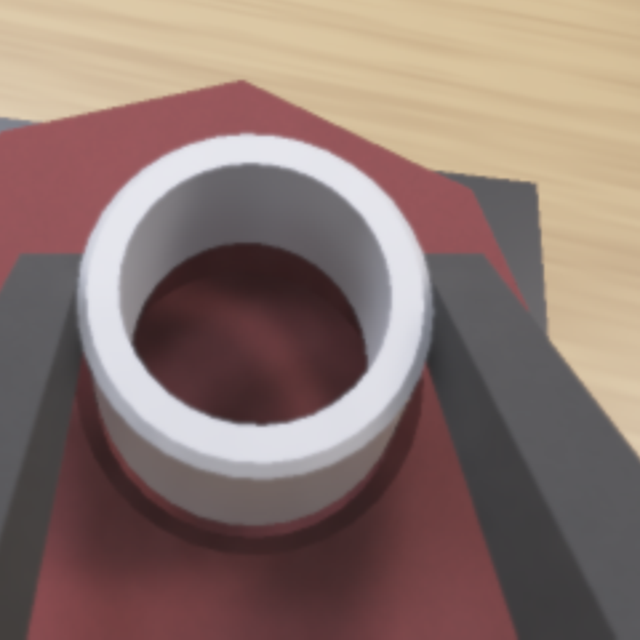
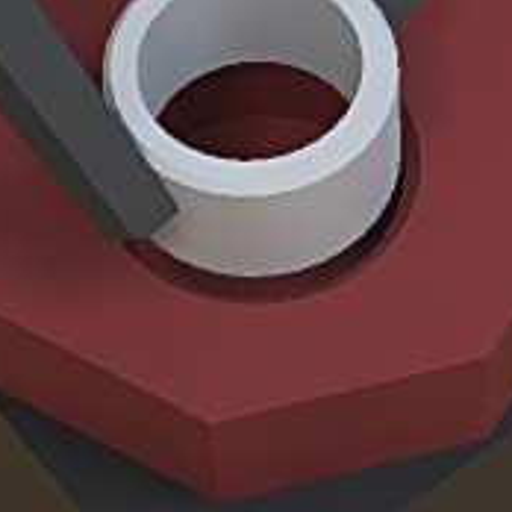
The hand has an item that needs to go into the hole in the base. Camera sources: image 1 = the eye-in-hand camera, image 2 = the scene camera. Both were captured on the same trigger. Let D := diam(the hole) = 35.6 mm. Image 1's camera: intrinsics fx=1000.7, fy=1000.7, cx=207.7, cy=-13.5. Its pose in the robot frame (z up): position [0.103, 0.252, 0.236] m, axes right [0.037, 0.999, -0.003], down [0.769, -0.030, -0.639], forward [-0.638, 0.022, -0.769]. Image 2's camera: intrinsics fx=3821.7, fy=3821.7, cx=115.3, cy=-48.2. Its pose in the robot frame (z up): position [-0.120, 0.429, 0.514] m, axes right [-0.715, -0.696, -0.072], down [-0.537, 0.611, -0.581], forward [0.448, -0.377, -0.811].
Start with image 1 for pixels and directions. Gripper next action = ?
It's lined up and straight, so push it straight in.
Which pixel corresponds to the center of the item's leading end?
[248, 353]
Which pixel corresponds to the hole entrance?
[248, 358]
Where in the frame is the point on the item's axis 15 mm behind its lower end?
[253, 299]
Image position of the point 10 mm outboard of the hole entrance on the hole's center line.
[250, 325]
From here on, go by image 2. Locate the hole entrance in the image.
[257, 163]
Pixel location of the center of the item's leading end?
[256, 152]
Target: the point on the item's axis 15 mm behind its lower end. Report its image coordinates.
[250, 84]
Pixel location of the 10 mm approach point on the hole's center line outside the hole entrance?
[254, 118]
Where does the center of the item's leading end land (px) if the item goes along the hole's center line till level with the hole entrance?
[257, 162]
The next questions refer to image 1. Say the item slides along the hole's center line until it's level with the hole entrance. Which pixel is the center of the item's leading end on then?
[248, 360]
